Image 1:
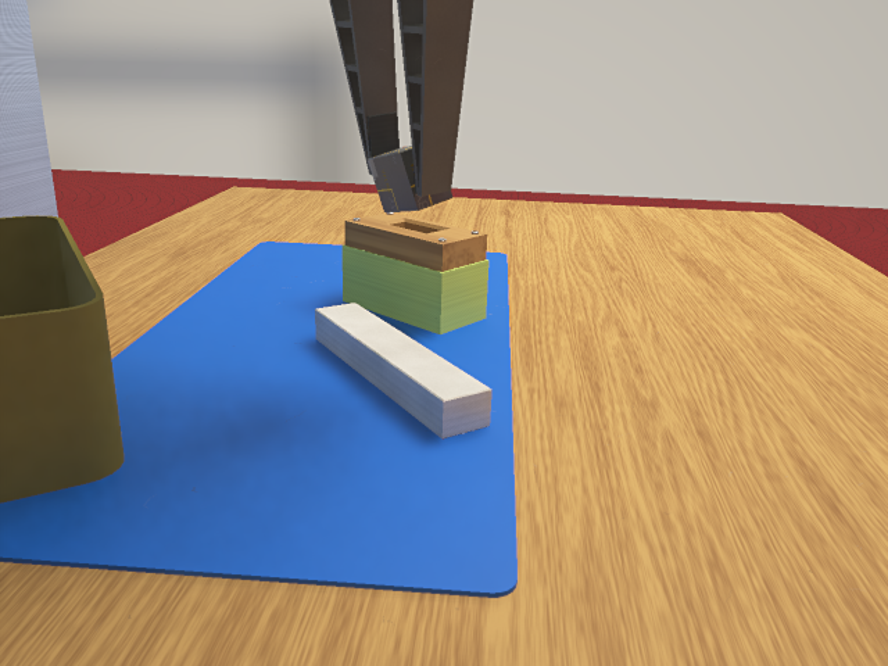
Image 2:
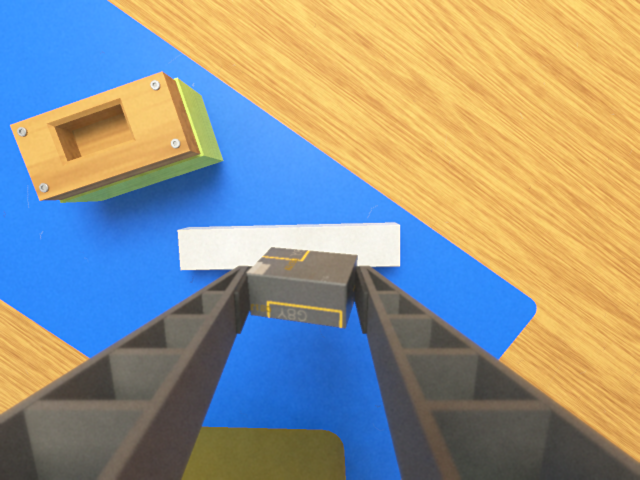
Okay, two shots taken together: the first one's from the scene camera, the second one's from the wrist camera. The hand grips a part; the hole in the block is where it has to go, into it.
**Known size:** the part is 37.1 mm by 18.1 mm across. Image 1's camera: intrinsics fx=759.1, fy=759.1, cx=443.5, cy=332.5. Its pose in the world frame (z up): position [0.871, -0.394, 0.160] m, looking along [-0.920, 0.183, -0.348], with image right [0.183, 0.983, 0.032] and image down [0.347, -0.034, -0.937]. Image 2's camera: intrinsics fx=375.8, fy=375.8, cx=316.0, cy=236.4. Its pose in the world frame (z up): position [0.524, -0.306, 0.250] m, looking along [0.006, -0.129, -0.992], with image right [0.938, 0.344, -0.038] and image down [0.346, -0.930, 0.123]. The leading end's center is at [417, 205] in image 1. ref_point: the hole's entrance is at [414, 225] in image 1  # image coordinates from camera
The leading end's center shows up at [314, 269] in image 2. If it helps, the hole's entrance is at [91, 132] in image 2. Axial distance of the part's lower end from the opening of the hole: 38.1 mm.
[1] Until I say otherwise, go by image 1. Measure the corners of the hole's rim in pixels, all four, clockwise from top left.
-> [383, 222], [404, 218], [446, 228], [426, 232]

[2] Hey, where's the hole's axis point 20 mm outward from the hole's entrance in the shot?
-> [415, 194]

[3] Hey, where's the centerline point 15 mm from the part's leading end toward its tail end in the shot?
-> [407, 173]

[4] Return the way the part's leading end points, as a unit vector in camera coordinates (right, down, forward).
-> [0.29, 0.92, 0.27]

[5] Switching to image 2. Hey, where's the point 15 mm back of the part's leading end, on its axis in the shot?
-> [304, 286]

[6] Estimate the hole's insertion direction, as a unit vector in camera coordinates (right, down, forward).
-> [0.04, -0.12, 0.99]

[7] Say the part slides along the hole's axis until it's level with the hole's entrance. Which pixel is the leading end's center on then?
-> [317, 254]

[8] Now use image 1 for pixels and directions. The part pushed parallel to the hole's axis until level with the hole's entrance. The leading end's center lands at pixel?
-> [416, 285]

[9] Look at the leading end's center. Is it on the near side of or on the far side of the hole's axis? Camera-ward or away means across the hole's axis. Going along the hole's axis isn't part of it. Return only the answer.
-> near side

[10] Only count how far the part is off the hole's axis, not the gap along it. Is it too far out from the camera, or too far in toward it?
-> Too far in toward the camera, 132.8 mm.

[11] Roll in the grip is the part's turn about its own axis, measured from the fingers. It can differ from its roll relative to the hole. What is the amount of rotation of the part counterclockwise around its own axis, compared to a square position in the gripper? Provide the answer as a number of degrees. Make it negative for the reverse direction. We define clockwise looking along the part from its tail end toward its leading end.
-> 1

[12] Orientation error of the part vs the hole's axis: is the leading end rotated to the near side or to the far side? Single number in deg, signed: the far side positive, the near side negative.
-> -4

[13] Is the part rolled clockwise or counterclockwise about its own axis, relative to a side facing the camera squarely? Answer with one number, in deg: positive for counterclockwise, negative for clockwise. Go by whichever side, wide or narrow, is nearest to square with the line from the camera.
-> 25

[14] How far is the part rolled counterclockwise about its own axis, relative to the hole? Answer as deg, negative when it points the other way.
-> -19

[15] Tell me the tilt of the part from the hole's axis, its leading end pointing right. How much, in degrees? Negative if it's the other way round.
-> 18

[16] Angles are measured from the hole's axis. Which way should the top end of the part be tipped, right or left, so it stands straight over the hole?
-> It should be tipped right.
